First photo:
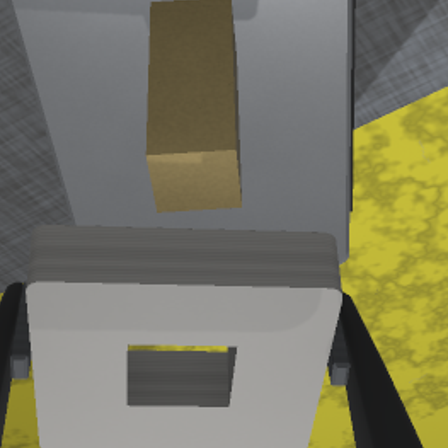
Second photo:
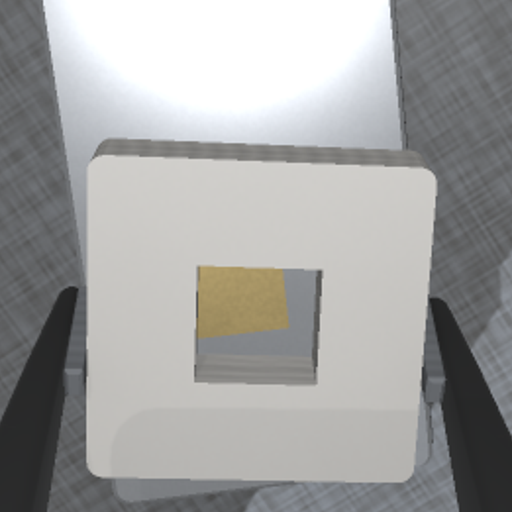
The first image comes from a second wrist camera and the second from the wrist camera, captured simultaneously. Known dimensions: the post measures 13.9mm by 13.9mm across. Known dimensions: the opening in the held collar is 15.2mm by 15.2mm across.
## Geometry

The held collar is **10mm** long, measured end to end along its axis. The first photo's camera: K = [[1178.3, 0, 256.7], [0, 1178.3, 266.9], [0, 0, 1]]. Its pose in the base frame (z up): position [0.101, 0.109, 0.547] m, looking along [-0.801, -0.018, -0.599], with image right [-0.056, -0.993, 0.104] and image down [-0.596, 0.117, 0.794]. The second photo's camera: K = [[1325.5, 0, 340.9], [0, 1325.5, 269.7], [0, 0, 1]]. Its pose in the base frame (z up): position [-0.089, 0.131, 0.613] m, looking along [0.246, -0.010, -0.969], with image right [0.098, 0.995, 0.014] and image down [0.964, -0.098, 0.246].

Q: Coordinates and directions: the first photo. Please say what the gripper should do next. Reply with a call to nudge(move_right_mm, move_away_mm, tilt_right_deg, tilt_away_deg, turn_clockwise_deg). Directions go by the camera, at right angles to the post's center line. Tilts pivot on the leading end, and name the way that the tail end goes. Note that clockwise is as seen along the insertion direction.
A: nudge(2.3, -4.5, -1, 3, -9)
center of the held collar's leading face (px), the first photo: (179, 320)
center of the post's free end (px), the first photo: (195, 182)
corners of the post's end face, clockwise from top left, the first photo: (145, 155), (236, 149), (242, 207), (157, 212)
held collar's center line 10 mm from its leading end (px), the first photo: (180, 375)
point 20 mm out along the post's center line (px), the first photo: (195, 284)
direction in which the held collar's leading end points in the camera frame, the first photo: [-0.05, -0.76, 0.64]
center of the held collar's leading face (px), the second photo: (256, 300)
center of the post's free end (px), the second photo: (237, 288)
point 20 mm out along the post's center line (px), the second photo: (238, 326)
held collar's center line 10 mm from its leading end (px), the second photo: (257, 326)
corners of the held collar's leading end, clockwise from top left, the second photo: (95, 137), (426, 150), (403, 449), (94, 443)
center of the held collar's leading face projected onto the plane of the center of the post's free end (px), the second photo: (253, 259)
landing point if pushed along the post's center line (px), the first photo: (180, 200)
